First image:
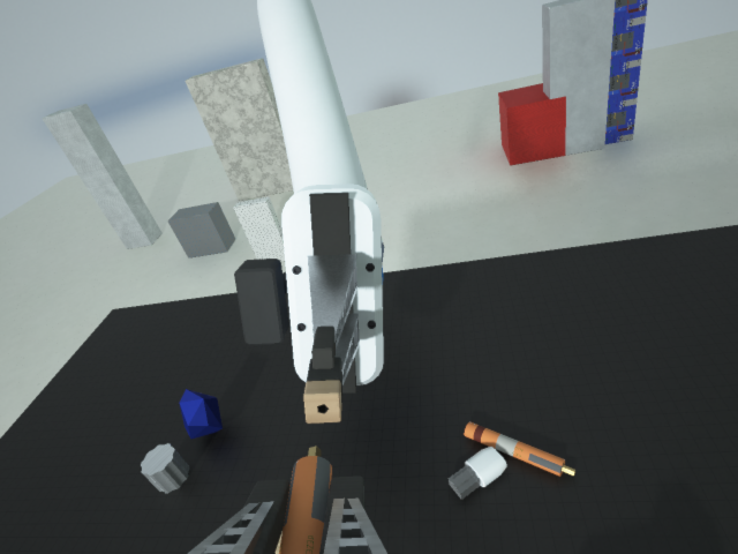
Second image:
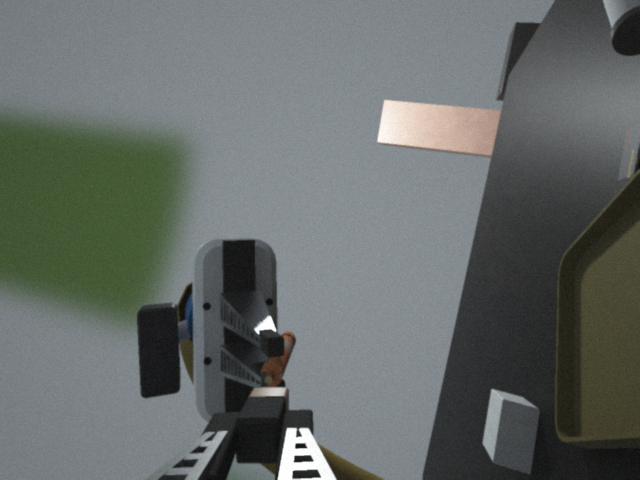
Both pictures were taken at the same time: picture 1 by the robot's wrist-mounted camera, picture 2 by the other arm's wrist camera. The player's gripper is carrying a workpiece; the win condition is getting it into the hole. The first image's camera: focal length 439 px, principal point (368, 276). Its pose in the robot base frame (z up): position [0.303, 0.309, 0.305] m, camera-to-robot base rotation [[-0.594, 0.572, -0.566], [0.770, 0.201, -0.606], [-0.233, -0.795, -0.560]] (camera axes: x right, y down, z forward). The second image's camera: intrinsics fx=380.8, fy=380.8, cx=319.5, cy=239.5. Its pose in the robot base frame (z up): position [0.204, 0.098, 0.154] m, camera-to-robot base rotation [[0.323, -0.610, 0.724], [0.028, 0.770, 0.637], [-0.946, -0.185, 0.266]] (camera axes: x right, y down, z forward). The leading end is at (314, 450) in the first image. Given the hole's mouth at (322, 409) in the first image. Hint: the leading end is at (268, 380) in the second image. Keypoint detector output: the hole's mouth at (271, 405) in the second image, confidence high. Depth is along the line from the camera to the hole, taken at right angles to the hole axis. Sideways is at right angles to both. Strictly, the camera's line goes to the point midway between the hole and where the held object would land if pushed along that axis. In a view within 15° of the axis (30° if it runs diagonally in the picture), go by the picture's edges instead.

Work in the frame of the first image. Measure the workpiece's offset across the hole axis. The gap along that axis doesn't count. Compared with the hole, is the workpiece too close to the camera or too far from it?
Too close
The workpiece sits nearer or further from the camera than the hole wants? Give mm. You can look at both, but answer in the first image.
Nearer, 4.5 mm.
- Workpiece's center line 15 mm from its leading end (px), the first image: (309, 494)
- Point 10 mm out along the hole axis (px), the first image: (320, 429)
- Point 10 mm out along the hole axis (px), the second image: (275, 394)
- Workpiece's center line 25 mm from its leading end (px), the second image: (277, 361)
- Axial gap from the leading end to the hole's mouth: 24.3 mm
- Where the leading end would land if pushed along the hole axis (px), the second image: (256, 404)
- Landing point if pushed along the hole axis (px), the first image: (320, 397)
